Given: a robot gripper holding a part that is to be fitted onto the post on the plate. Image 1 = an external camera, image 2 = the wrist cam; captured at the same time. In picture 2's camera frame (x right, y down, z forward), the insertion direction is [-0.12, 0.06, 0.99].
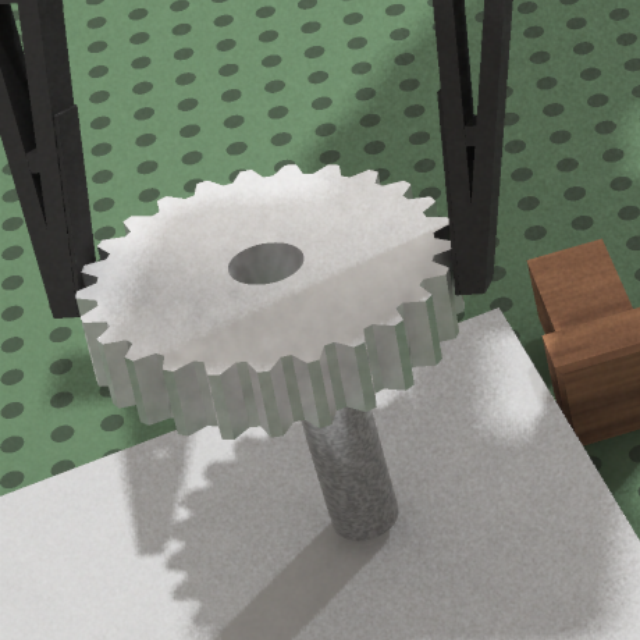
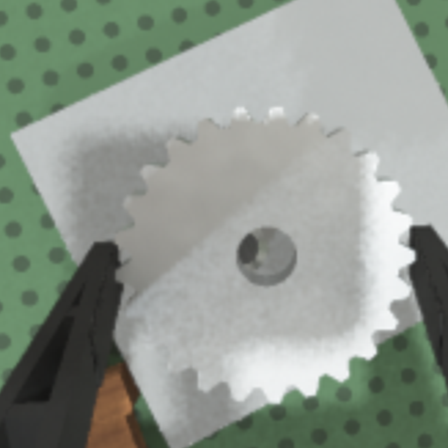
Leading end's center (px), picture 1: (278, 326)
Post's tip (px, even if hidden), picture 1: (319, 357)
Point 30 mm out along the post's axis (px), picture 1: (278, 213)
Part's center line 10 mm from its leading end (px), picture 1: (268, 273)
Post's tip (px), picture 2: (241, 247)
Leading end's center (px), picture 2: (266, 247)
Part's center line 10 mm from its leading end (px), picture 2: (266, 255)
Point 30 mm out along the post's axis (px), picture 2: (242, 249)
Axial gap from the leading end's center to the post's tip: 7.1 mm
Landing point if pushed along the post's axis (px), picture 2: (265, 247)
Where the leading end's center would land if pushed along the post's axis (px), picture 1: (288, 359)
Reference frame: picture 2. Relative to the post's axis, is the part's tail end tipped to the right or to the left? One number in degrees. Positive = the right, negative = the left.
-1
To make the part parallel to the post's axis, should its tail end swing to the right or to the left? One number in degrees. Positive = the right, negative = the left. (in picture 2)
1
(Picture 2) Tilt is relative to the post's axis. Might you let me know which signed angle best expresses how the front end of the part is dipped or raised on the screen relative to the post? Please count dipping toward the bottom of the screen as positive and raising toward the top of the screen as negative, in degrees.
-8°
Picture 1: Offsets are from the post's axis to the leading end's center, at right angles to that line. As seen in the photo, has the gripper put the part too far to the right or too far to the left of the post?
It has put it too far to the left.
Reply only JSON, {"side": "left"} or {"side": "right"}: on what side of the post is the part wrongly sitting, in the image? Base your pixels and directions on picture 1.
{"side": "left"}
